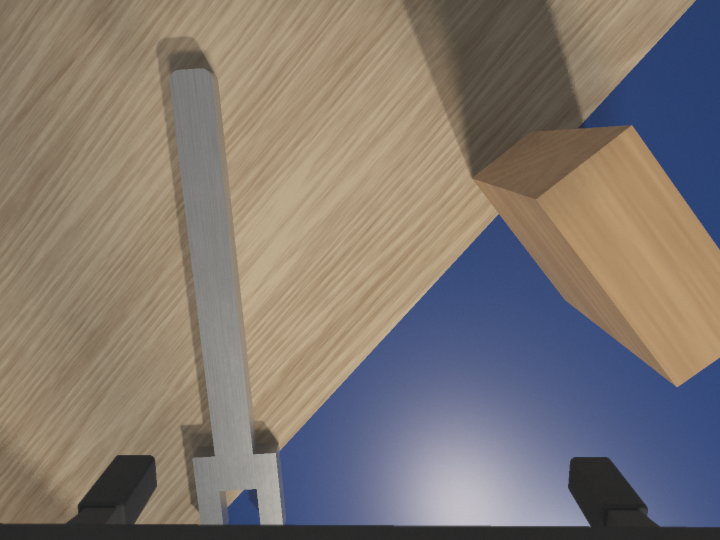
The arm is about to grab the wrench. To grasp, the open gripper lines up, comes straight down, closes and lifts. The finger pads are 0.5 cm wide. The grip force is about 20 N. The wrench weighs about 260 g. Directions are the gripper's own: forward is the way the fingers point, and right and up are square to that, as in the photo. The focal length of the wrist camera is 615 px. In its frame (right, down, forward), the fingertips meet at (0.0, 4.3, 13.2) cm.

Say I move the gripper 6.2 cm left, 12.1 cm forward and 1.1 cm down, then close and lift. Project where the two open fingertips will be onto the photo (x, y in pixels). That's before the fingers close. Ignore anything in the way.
(105, 342) and (319, 343)

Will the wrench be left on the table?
No.

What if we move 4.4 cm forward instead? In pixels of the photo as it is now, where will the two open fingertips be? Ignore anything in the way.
(207, 390) and (517, 391)

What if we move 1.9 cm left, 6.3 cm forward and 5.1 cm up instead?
(153, 204) and (448, 205)

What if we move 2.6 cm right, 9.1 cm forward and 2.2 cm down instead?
(314, 395) and (554, 396)
